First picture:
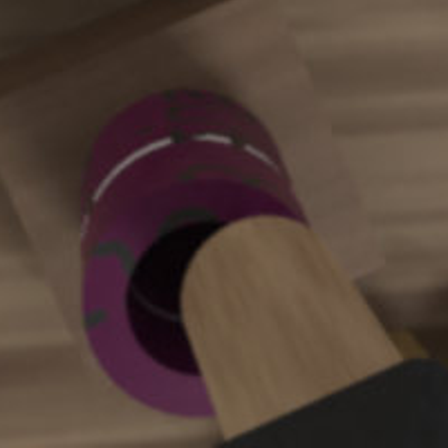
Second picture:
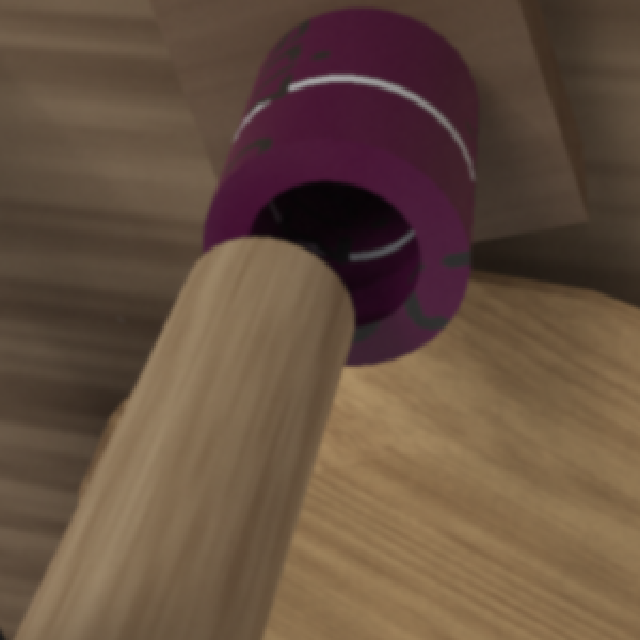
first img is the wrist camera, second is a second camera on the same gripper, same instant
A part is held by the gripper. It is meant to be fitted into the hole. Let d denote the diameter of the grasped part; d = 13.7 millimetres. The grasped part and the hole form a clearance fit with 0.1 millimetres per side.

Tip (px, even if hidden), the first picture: (258, 288)
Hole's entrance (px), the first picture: (205, 298)
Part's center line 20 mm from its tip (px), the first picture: (304, 380)
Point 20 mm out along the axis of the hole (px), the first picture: (225, 397)
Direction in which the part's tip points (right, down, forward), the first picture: [-0.19, -0.06, 0.98]
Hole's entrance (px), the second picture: (332, 255)
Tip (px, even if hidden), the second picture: (272, 298)
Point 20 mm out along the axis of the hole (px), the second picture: (304, 386)
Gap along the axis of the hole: 4.4 mm
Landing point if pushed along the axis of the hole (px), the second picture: (279, 273)
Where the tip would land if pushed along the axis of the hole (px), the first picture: (253, 270)

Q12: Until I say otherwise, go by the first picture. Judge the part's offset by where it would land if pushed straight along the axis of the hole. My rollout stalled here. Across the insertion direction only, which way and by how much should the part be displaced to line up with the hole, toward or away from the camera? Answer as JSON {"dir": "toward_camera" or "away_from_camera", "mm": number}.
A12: {"dir": "away_from_camera", "mm": 1.4}

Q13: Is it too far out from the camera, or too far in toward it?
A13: Too far in toward the camera, 1.4 mm.

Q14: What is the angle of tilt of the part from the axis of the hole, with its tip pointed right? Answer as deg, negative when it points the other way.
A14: -4

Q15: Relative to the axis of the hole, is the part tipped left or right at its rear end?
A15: Right

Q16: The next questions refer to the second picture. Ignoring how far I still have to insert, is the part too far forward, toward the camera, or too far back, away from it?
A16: It's too far back.

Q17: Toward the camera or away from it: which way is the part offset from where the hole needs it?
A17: Away
